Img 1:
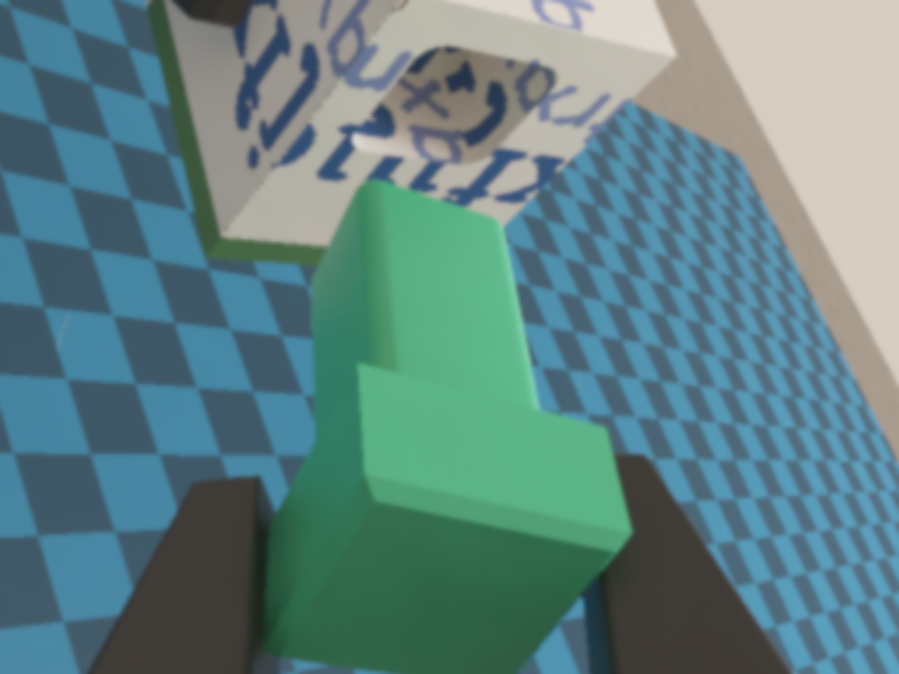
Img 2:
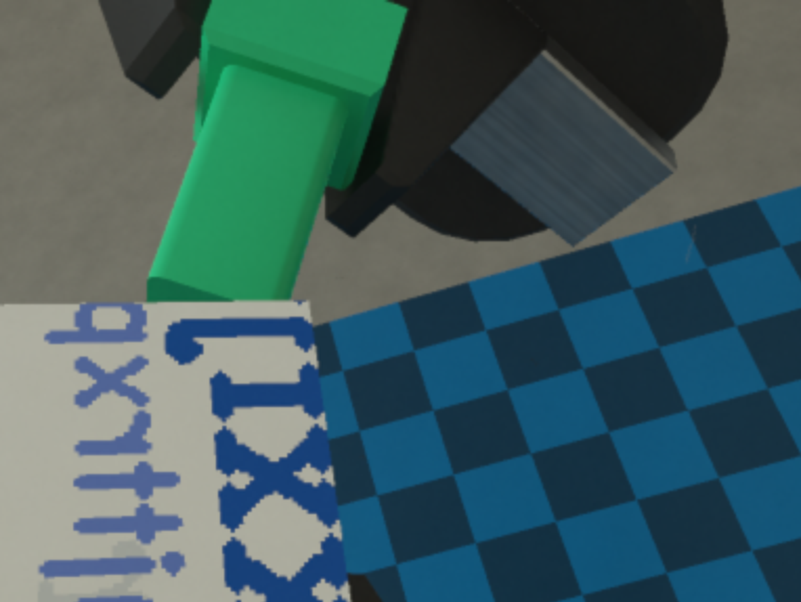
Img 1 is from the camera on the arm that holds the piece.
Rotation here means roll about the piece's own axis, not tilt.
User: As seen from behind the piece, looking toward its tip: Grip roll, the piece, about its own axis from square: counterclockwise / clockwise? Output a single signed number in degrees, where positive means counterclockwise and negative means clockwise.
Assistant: -26

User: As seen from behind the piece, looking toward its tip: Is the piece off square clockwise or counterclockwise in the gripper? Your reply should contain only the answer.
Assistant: clockwise

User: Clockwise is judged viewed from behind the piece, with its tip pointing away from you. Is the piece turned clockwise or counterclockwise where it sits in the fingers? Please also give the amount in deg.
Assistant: clockwise, 26°
